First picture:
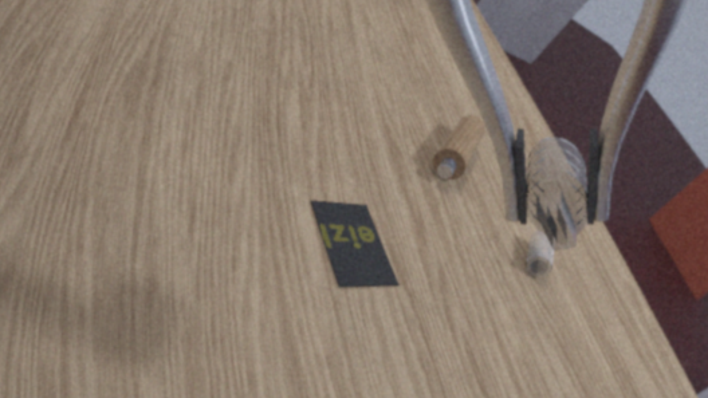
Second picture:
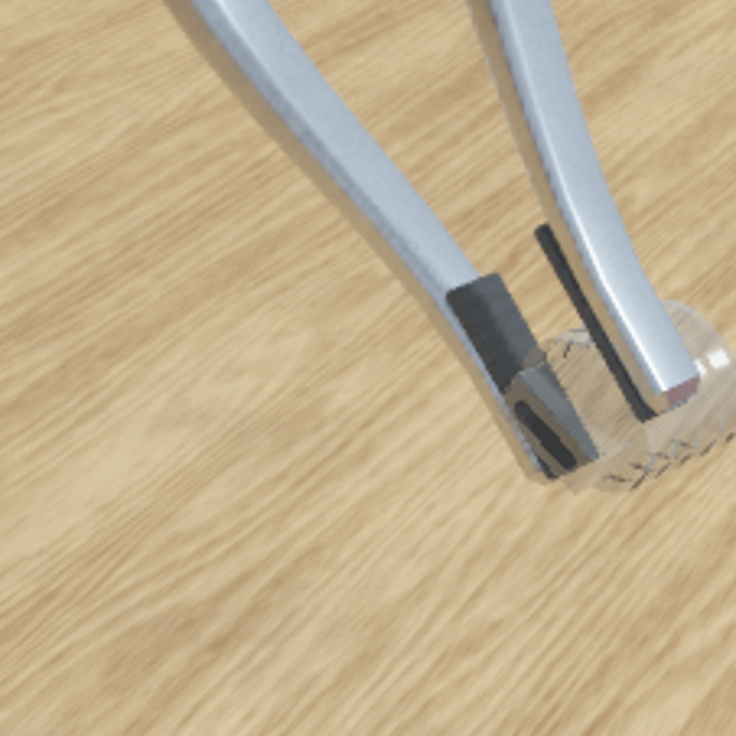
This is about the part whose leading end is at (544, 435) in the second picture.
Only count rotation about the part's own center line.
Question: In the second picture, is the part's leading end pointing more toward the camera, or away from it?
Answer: Toward

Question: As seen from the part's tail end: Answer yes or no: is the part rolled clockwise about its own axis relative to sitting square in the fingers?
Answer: Yes

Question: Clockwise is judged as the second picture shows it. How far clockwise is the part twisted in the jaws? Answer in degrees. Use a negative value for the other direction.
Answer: -17.8

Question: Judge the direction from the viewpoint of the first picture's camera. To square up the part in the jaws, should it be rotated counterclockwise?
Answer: No

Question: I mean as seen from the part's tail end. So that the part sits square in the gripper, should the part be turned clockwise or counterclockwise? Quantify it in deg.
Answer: Counterclockwise, 17.8 deg
